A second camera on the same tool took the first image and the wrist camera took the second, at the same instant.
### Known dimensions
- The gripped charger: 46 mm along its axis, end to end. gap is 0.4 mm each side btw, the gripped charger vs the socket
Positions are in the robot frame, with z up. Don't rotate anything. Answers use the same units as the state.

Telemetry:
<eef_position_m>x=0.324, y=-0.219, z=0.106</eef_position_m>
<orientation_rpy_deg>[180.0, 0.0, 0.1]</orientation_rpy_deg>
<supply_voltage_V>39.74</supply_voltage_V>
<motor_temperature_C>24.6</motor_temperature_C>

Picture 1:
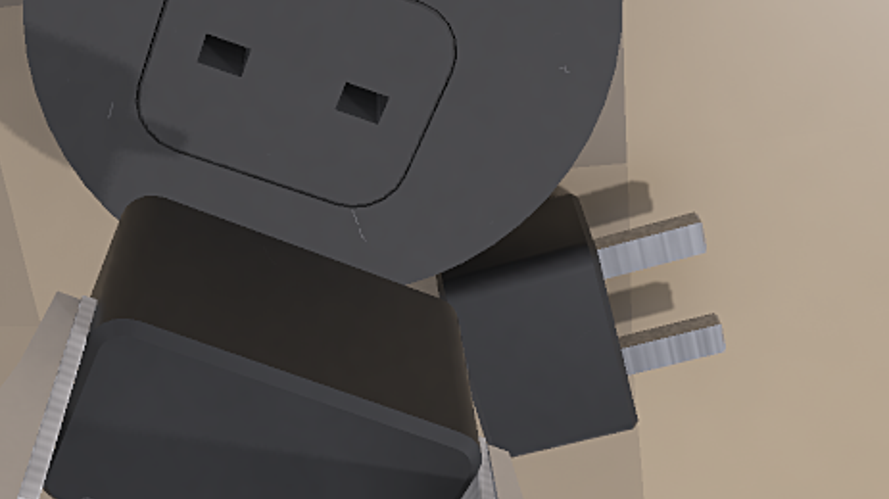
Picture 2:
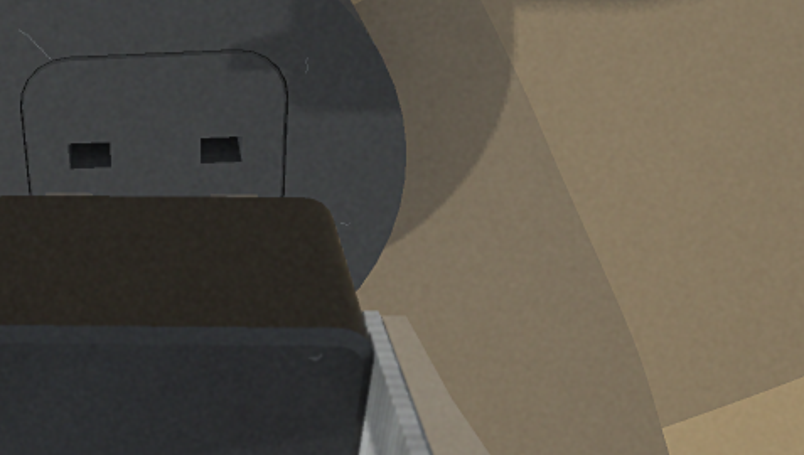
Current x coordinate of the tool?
0.324
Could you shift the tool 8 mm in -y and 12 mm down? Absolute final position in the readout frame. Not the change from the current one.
x=0.324, y=-0.227, z=0.094
